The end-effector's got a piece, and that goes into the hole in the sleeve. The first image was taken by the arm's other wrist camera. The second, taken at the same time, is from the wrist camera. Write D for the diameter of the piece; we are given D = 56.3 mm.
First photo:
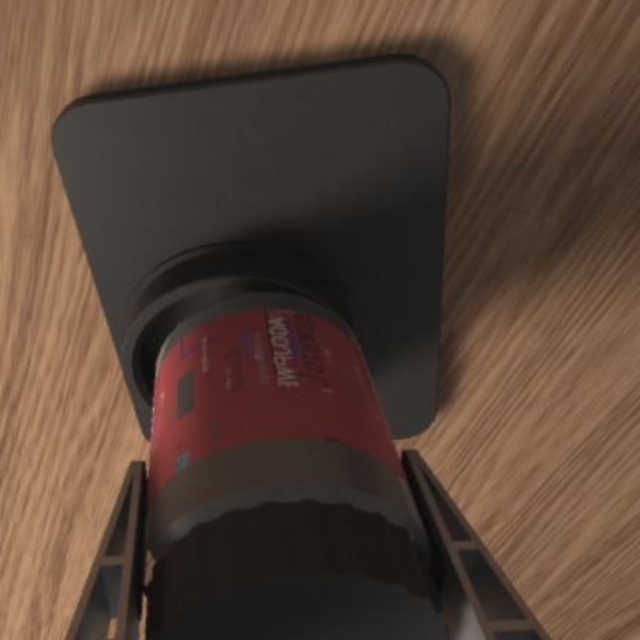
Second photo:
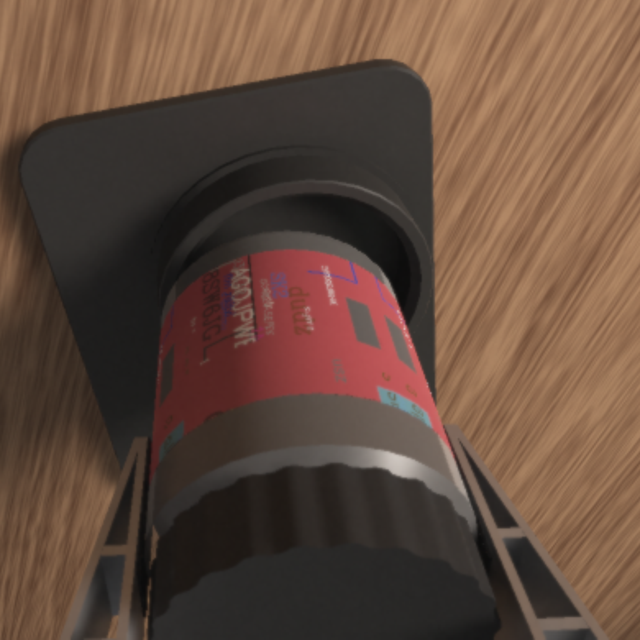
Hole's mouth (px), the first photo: x=239, y=372
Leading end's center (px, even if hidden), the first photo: x=258, y=369
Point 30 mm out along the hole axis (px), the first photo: x=238, y=465
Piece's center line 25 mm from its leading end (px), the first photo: x=268, y=445
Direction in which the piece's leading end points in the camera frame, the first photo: [-0.03, -0.48, 0.87]
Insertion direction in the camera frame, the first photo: [0.05, -0.51, 0.86]
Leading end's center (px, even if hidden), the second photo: x=278, y=320
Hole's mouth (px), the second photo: x=297, y=301
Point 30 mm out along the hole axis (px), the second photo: x=327, y=398
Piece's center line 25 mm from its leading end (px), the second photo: x=290, y=405
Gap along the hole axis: 2 mm
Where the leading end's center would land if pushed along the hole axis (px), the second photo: x=276, y=314
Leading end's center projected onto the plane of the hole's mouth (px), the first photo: x=258, y=363
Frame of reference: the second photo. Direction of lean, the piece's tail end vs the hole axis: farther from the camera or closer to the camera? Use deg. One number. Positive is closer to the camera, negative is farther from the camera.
0
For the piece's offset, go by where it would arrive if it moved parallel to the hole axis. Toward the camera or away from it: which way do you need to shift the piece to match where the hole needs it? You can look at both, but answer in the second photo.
Toward
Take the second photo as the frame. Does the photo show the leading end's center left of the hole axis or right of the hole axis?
Left
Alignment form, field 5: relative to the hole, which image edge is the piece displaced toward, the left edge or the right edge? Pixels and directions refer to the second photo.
Left edge
